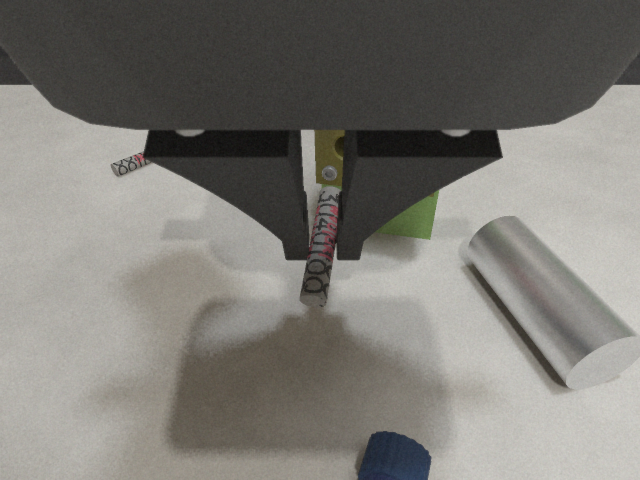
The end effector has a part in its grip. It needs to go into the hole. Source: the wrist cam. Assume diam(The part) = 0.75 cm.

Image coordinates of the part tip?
(331, 194)

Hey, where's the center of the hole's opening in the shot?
(345, 148)

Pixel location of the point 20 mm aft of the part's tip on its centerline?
(322, 247)

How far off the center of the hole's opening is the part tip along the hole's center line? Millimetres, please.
23 mm

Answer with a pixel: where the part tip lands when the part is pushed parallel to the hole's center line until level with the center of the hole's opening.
(346, 159)

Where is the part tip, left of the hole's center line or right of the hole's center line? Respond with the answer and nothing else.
Right

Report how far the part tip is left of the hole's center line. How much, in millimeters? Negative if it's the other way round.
-2

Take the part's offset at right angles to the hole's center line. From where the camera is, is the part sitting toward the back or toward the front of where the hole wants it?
back

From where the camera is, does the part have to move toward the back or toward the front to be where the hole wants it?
front

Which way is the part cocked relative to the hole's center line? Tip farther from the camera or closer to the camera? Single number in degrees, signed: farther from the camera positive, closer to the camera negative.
-15

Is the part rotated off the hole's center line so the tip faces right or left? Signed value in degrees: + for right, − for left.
-10

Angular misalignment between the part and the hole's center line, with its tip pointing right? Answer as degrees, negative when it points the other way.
-10
